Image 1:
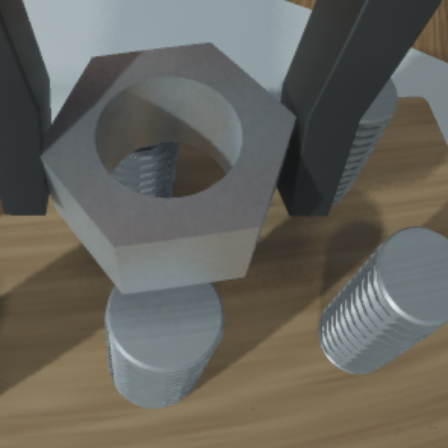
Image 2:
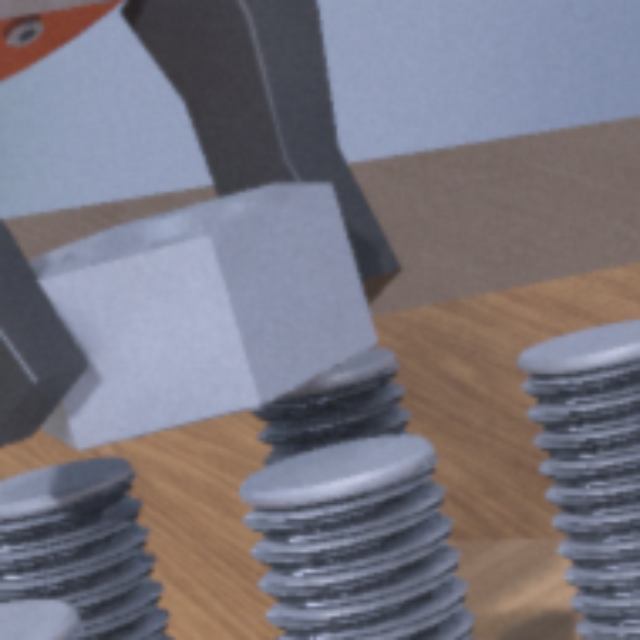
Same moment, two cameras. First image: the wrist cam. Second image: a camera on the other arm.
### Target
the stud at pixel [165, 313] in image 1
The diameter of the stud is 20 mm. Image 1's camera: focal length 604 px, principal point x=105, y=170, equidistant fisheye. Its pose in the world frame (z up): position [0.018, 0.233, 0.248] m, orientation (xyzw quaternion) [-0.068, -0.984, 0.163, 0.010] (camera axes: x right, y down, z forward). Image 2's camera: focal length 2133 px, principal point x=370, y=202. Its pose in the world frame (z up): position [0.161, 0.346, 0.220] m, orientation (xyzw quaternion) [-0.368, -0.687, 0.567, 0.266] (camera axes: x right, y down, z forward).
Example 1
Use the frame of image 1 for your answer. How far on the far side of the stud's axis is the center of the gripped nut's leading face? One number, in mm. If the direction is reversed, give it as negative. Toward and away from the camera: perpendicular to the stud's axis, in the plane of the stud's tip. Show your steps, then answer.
Image 1: leading end at x=168, y=194, stud at x=165, y=313
Image 2: leading end at x=206, y=389, stud at x=334, y=462
Let g be the gap along the axis, d the offset away from image 1's camera, and s the offset to the right in image 1
s ≈ -2.6 mm
In image 1 it looks 18.7 mm out along the axis: 0.32 g + 0.95 d + 0.04 s = 18.7
In image 2 it looks 10.3 mm out along the axis: 0.98 g + 0.16 d + 0.09 s = 10.3
Solving: g = 8.0 mm, d = 17.1 mm
Answer: 17.1
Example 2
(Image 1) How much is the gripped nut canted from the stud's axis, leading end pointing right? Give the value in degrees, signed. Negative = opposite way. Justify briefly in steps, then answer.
Leading end at x=168, y=194
10 mm back along its center line: x=168, y=160
If it were straight, that would be at x=173, y=161
The difference has a component of 4.5 px left
At about 6.77 px/mm, that's 4.5 / 6.77 = 0.7 mm
Its back end leans asin(0.7 / 10) = 4° that way, so its leading end points right
Answer: 4
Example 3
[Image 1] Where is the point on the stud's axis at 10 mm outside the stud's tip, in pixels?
x=170, y=291
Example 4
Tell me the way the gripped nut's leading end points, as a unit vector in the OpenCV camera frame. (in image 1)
[0.09, 0.53, 0.84]
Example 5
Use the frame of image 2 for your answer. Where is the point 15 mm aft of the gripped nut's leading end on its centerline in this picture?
x=164, y=249
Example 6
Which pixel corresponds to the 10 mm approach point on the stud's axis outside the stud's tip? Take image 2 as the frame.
x=310, y=362
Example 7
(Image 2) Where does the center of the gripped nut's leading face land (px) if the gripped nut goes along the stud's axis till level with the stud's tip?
x=224, y=463
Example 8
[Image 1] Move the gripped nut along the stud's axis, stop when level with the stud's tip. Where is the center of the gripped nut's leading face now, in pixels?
x=165, y=216
